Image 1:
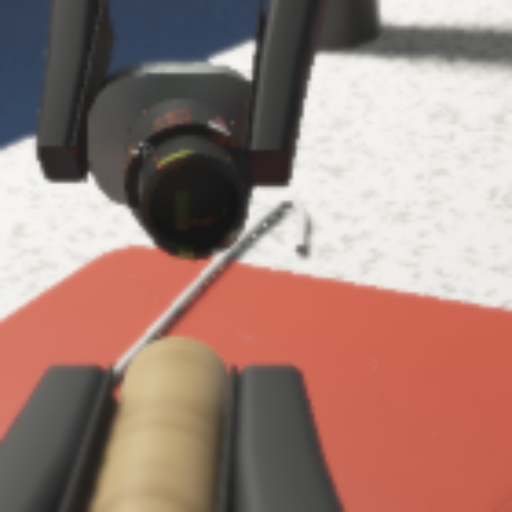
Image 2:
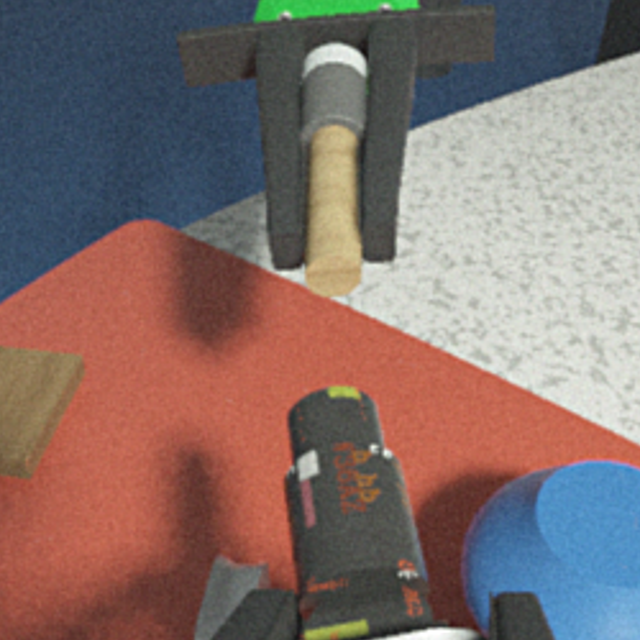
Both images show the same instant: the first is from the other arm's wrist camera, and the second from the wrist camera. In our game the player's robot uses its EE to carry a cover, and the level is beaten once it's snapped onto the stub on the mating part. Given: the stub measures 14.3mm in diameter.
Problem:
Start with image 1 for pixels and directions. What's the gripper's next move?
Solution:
Swing the cover's rear end 6 degrees to the right, pivoting on its leading end. Move the cover 2.5 mm to the right and 10.7 mm further from the camera. Then guide it straight on.
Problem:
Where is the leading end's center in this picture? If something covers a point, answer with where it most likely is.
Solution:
(194, 208)
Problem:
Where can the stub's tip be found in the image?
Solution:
(178, 387)
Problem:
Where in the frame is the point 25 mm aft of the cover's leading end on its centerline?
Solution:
(186, 175)
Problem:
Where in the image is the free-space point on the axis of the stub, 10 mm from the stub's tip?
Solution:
(182, 360)
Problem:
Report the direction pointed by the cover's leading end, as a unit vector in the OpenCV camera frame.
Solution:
[0.12, 0.28, -0.95]
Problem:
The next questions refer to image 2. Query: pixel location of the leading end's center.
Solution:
(331, 415)
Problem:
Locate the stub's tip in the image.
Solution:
(333, 277)
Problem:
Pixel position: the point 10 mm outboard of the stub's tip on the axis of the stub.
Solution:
(333, 305)
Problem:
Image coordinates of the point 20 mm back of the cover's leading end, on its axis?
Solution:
(345, 497)
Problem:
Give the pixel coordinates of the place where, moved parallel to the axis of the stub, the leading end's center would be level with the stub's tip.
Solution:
(330, 244)
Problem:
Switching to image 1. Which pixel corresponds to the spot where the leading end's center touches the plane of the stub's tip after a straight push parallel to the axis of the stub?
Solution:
(173, 309)
